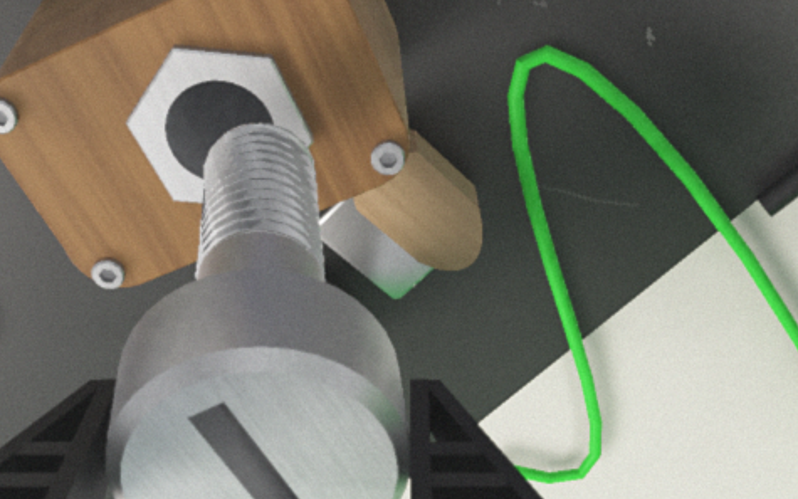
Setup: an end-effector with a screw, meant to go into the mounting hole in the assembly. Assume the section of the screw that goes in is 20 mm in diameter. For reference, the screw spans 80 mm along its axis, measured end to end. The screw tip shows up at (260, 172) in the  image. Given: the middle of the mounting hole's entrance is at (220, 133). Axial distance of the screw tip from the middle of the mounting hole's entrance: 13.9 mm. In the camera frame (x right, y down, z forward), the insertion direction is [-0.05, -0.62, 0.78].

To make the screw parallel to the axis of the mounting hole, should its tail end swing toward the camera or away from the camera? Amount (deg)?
toward, 1°

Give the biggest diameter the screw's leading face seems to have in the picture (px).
103 px

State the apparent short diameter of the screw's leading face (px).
92 px

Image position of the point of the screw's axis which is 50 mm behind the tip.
(260, 337)

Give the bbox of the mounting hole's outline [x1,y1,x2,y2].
[165, 80, 275, 183]

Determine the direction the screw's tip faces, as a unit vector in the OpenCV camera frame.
[-0.10, -0.65, 0.76]

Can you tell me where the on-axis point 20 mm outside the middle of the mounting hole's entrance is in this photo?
(210, 182)

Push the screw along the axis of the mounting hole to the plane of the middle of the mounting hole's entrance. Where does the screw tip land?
(264, 138)

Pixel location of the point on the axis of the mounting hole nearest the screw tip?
(214, 166)
